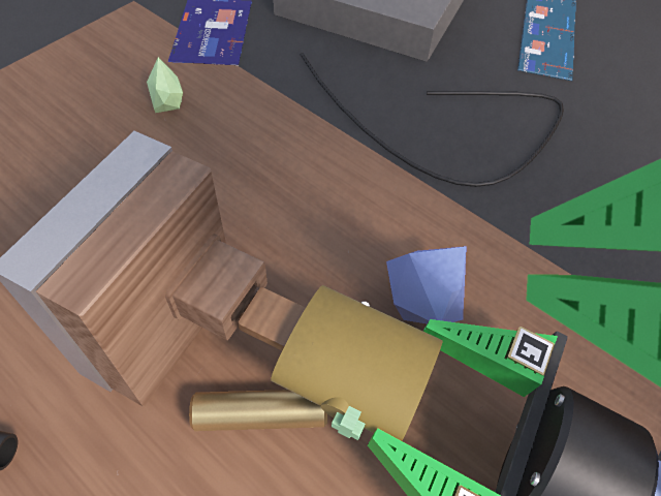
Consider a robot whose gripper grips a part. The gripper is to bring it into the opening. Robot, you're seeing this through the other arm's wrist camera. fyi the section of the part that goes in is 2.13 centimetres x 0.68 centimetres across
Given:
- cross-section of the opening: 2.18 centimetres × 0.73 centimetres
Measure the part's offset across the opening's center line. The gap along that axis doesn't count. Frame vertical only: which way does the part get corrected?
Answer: Toward the top
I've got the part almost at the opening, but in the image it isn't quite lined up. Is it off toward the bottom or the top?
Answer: bottom
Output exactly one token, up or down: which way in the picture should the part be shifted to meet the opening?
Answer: up
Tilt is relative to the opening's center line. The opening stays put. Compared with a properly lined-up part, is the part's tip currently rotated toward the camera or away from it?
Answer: The tip is rotated 4° toward the camera.
